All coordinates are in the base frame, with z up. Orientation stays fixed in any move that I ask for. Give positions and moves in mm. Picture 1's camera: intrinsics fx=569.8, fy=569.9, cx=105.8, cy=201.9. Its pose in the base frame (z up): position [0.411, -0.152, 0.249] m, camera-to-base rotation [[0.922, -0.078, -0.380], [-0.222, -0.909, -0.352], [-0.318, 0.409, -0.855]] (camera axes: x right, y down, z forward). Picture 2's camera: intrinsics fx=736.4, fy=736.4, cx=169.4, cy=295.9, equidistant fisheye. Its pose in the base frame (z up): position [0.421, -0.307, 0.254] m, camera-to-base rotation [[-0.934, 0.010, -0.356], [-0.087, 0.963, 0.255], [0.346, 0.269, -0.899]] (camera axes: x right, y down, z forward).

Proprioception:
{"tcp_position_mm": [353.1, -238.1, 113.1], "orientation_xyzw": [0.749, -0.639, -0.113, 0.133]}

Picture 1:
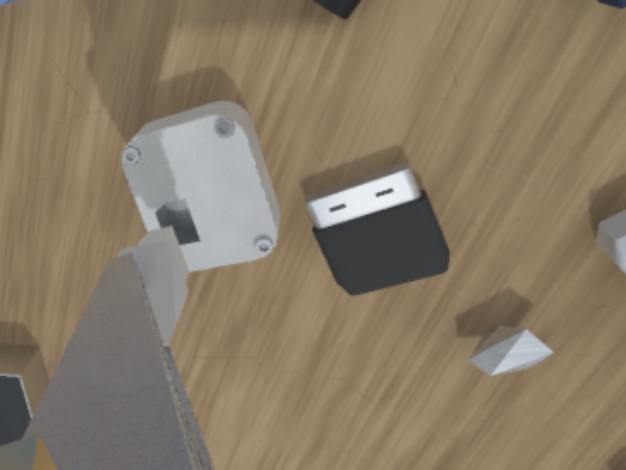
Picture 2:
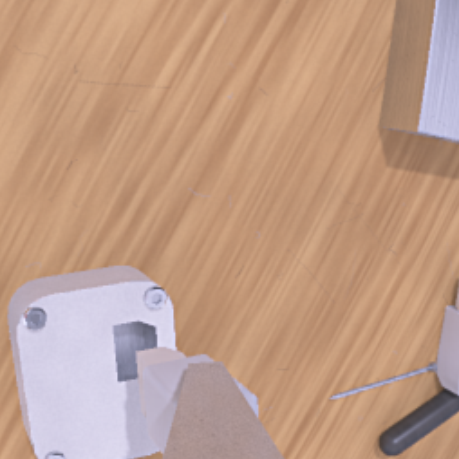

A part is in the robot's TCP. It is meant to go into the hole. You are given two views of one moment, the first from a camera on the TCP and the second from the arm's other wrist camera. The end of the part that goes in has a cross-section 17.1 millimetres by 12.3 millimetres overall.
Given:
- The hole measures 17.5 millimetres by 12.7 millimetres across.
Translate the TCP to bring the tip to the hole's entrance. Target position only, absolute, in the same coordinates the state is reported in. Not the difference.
[352.9, -238.1, 92.1]

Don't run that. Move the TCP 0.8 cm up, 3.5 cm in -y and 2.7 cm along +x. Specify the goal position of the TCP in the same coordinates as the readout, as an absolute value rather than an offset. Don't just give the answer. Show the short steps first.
Now at [353.1, -238.1, 113.1]
Move by [27.0, -35.0, 8.0]
x: 353.1 + 27.0 = 380.1
y: -238.1 - 35.0 = -273.1
z: 113.1 + 8.0 = 121.1
Answer: [380.1, -273.1, 121.1]
